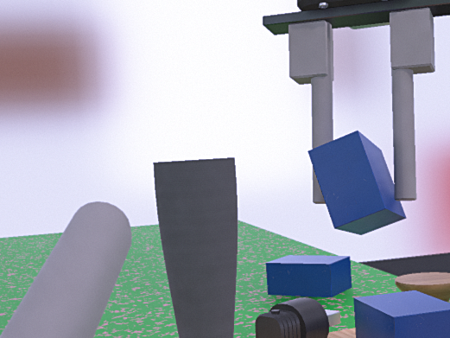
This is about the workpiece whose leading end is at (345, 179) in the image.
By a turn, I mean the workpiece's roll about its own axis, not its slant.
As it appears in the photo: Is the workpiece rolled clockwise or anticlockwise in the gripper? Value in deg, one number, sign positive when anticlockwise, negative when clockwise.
+19

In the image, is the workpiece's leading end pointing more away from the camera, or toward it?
Toward

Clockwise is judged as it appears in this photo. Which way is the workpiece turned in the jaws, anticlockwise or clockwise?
Anticlockwise
